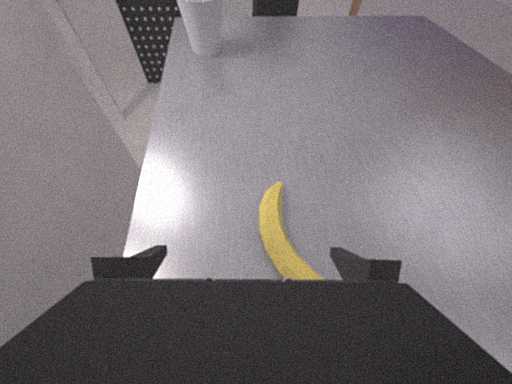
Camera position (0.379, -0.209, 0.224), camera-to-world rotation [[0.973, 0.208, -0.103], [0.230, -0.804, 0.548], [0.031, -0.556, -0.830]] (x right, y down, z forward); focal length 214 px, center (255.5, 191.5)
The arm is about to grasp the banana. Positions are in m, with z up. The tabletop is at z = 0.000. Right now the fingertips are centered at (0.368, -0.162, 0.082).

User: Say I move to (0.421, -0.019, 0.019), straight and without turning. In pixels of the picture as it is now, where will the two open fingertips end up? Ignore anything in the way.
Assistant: (274, 168) and (361, 169)

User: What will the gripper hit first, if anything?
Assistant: Nothing

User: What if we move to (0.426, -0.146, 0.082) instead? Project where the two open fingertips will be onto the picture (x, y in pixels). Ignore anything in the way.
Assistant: (256, 246) and (414, 248)

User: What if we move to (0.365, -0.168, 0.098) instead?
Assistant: (150, 248) and (333, 250)

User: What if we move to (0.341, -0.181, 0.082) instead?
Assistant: (114, 267) and (287, 269)

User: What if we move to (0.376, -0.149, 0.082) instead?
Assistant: (186, 233) and (341, 235)
